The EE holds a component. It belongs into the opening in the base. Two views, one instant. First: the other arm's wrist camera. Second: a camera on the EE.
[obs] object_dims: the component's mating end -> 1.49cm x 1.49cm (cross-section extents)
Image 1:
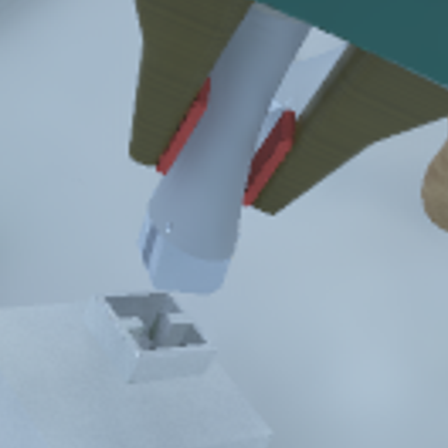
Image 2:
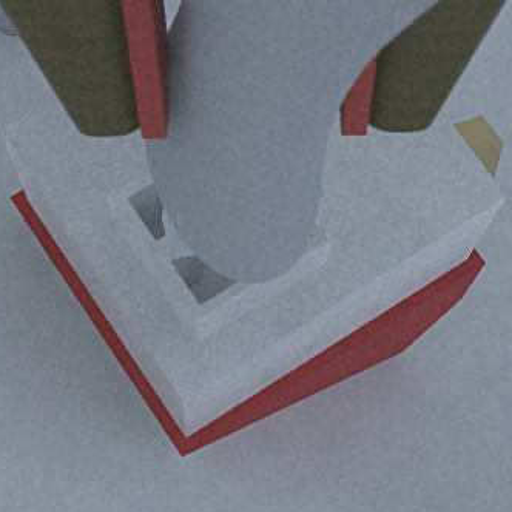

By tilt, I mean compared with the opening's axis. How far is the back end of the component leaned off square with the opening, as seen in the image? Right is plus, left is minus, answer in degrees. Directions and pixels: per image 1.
-7°
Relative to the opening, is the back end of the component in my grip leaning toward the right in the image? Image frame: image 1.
No
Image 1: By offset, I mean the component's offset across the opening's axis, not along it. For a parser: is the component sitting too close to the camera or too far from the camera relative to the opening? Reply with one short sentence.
It is too far from the camera.
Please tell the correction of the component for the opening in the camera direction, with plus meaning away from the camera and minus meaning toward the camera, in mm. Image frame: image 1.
-2 mm
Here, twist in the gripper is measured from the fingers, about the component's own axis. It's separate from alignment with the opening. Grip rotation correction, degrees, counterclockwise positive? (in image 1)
-13°
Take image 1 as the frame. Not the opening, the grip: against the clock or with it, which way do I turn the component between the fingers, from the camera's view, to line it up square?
with
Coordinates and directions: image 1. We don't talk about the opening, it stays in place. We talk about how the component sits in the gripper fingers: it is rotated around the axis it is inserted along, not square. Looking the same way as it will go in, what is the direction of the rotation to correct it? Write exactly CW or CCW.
CW
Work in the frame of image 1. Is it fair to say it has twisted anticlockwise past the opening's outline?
No
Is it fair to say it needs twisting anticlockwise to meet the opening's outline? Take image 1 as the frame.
Yes
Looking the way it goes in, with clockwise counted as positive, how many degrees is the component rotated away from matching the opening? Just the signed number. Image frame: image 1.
+20
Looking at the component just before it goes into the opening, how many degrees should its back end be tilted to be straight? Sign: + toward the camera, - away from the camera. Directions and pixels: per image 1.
+4°
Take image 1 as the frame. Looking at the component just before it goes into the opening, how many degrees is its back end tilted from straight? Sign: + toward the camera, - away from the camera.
-4°
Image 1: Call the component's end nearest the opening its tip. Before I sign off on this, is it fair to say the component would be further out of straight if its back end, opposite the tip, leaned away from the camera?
Yes
